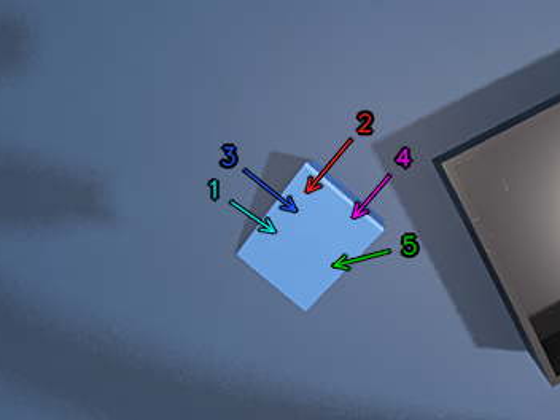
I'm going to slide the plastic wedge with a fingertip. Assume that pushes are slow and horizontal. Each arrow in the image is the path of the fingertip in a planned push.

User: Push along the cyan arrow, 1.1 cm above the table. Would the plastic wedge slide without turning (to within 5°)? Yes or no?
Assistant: No
